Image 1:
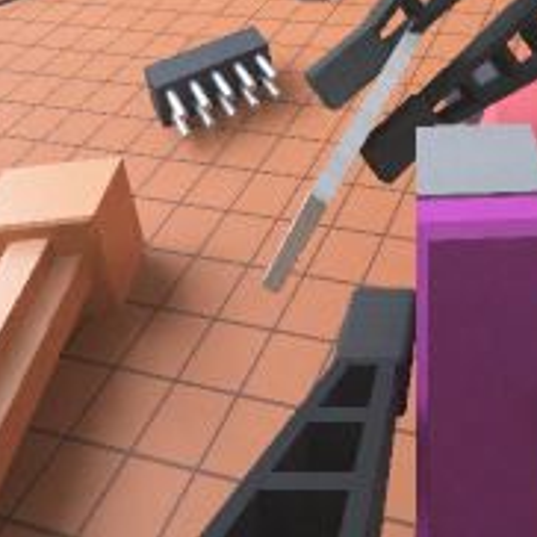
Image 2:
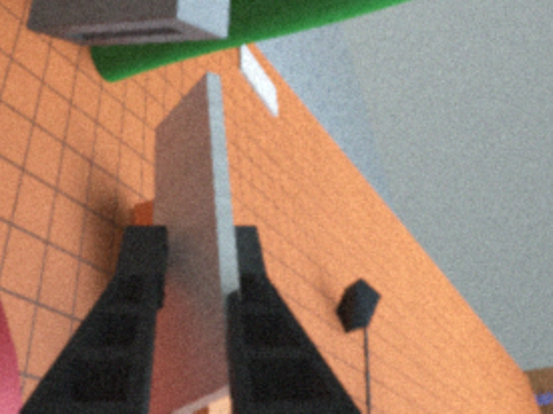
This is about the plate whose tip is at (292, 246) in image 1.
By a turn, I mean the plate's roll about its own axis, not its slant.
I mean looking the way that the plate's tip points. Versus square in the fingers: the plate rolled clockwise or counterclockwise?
clockwise
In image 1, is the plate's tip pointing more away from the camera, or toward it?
toward
